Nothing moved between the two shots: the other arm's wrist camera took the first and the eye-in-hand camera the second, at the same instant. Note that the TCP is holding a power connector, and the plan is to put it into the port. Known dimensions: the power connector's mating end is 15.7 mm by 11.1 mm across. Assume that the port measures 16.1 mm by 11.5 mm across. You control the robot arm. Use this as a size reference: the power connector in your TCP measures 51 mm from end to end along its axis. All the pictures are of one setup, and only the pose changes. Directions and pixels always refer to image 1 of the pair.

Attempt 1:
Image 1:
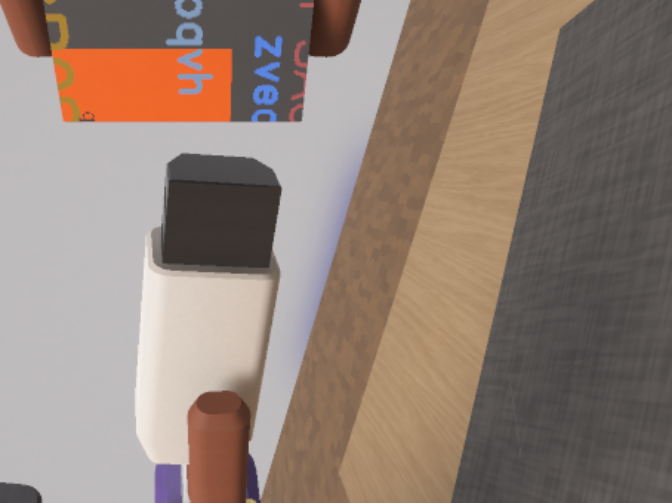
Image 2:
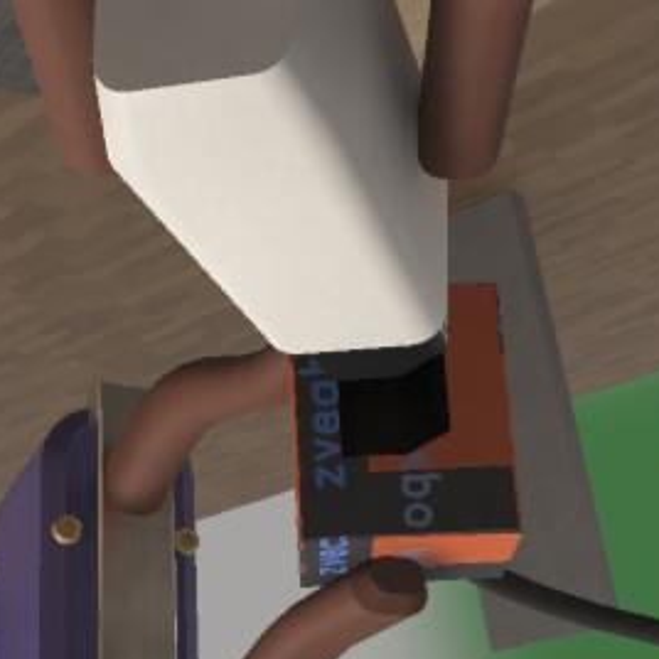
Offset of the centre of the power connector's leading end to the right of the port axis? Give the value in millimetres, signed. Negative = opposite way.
2.2
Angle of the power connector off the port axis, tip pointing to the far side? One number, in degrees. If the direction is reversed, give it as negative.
16.2
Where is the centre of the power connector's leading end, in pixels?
[221, 168]
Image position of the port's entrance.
[205, 77]

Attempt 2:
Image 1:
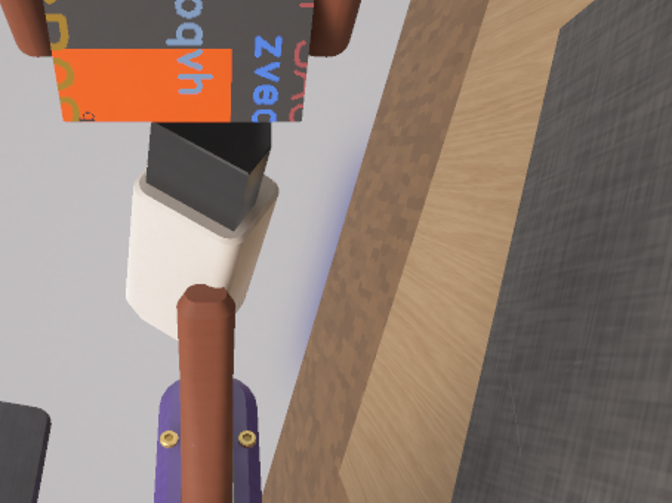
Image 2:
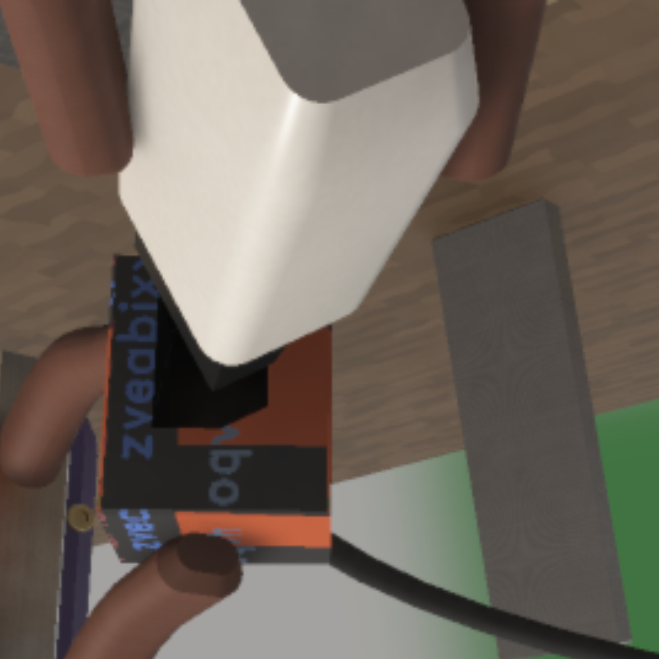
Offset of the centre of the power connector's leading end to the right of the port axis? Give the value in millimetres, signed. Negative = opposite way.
1.9
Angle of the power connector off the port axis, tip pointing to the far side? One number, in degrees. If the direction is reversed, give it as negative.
-11.1
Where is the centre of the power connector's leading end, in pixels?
[219, 124]
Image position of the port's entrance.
[205, 77]

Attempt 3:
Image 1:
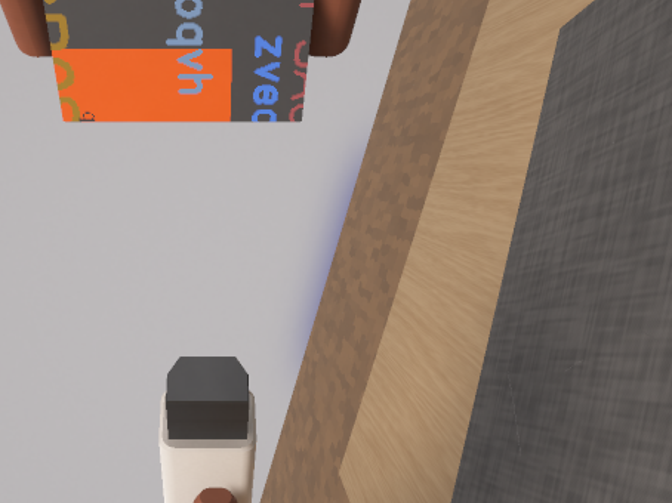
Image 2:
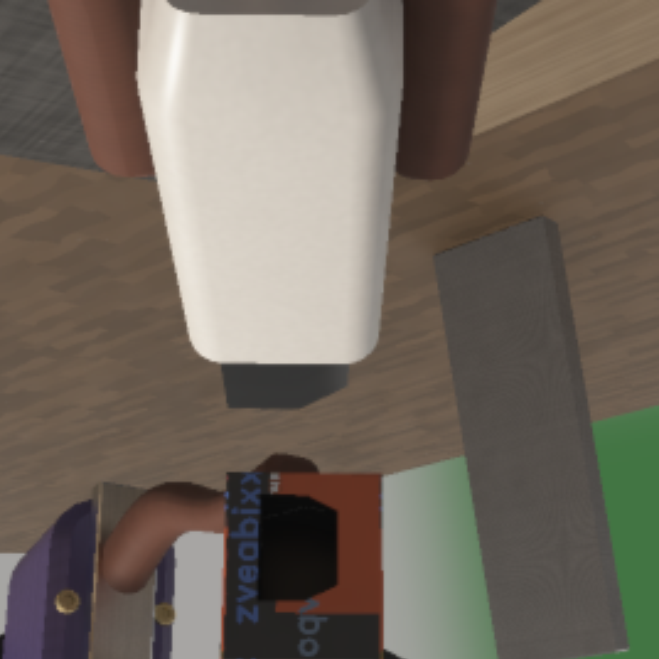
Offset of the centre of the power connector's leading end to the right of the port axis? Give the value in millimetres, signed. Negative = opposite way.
0.0
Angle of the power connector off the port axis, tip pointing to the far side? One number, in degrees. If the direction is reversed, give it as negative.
0.0
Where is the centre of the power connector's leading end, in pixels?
[207, 378]
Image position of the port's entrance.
[205, 77]

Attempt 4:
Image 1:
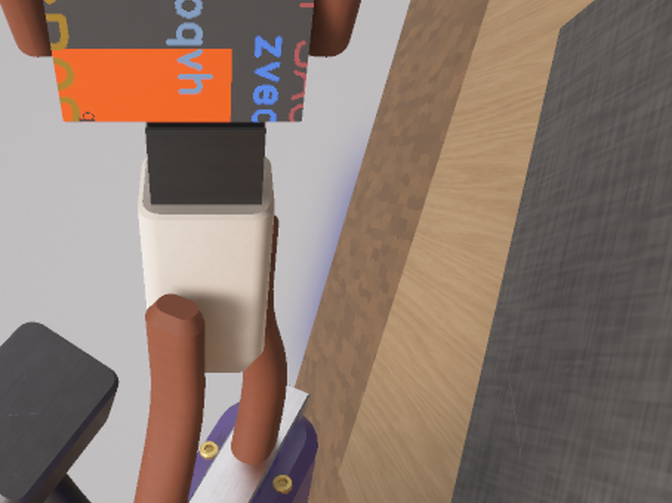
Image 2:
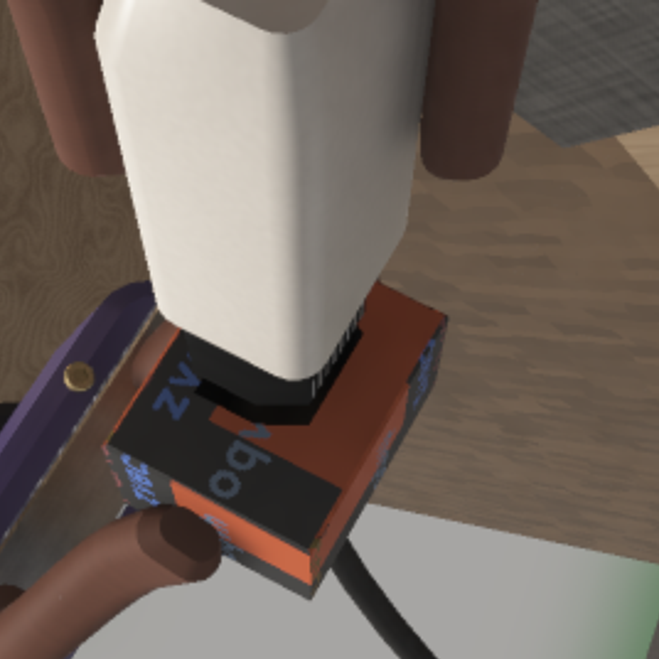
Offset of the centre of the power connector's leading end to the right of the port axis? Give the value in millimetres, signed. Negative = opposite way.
0.0
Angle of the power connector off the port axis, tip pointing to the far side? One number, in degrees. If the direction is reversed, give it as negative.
-0.3
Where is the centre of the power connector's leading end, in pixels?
[205, 104]
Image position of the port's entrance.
[205, 77]

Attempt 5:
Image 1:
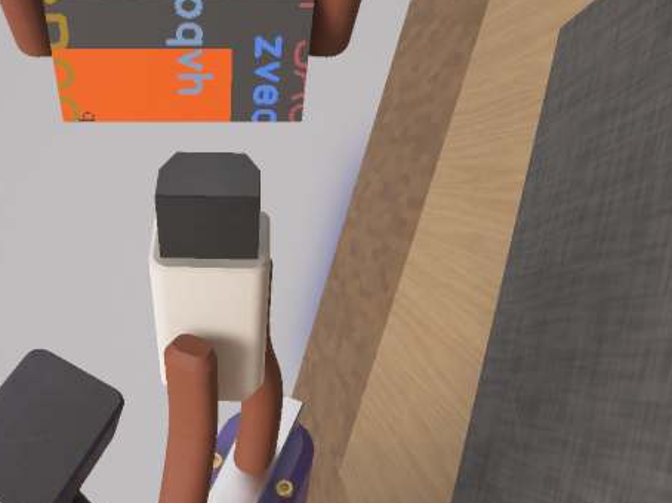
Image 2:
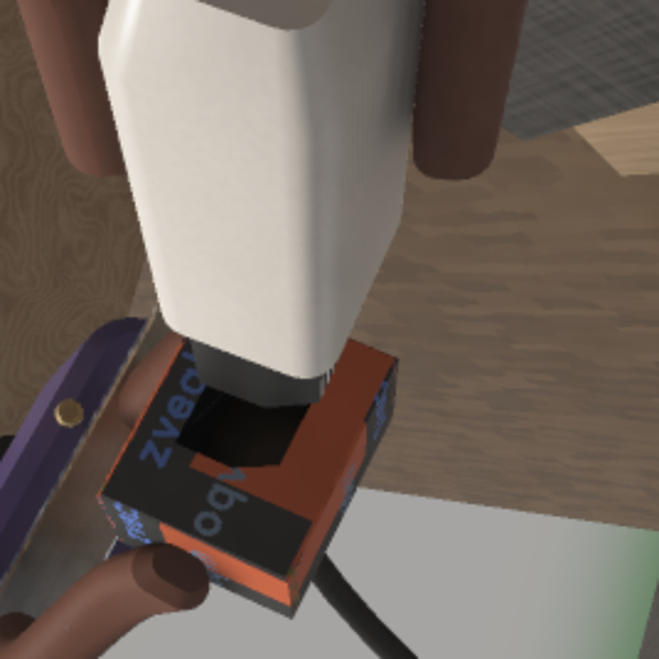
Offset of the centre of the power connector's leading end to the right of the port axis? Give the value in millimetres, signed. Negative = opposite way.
0.4
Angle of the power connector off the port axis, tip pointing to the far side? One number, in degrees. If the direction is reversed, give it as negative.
-0.4
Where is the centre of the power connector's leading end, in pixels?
[209, 173]
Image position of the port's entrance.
[205, 77]
